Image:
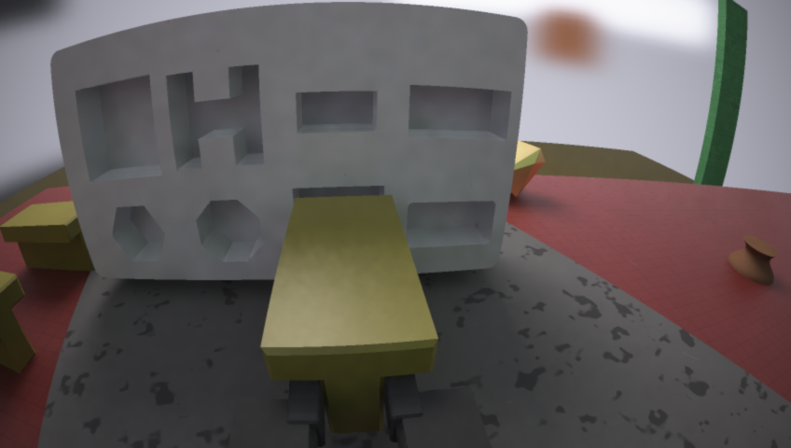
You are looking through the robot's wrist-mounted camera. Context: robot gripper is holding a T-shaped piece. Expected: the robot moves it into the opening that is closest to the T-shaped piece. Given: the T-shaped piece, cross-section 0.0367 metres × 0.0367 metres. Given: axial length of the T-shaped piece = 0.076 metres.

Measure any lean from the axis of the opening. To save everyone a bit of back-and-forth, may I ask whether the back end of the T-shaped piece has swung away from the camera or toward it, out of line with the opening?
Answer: Away

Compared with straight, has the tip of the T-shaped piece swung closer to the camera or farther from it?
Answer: closer

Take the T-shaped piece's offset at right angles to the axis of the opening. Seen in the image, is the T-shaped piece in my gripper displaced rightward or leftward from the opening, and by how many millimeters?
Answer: Rightward, 2.1 mm
